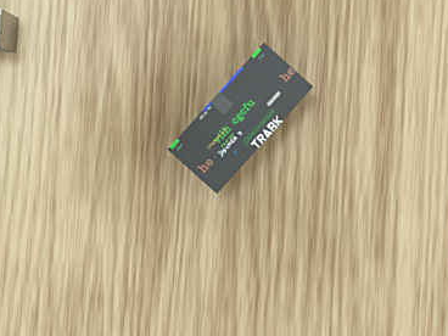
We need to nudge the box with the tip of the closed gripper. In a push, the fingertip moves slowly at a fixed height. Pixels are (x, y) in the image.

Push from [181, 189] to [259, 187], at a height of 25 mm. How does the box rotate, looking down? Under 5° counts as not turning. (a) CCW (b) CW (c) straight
a
